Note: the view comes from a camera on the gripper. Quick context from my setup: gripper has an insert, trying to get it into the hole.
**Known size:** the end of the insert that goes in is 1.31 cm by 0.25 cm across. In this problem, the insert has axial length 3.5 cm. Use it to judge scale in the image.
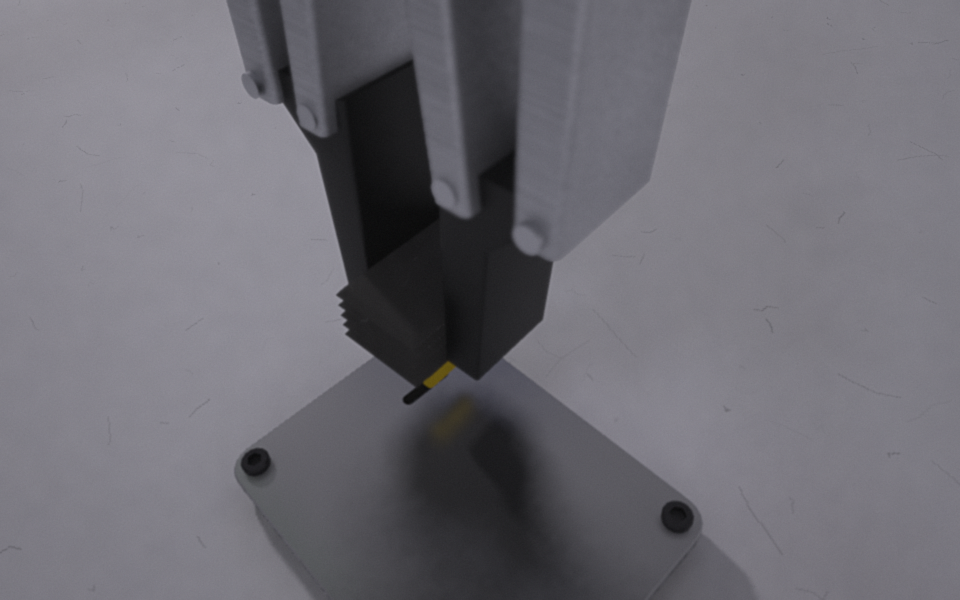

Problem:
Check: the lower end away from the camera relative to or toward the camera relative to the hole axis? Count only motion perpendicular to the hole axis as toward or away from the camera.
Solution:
toward
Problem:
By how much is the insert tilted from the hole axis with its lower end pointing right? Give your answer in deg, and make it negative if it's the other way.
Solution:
-3
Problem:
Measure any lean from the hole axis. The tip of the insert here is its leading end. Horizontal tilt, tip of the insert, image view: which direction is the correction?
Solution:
Right
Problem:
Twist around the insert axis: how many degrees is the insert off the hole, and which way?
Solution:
5°, counterclockwise
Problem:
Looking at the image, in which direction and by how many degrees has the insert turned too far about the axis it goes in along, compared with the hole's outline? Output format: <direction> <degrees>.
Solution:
counterclockwise 5
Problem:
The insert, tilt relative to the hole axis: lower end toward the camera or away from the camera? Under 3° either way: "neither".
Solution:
neither
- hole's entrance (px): [425, 386]
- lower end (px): [444, 371]
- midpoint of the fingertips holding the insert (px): [444, 304]
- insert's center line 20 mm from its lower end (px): [441, 315]
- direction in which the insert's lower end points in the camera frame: [0.00, 0.68, 0.73]
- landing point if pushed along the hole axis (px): [447, 390]
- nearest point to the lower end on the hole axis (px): [422, 367]
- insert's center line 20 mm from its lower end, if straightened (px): [435, 314]
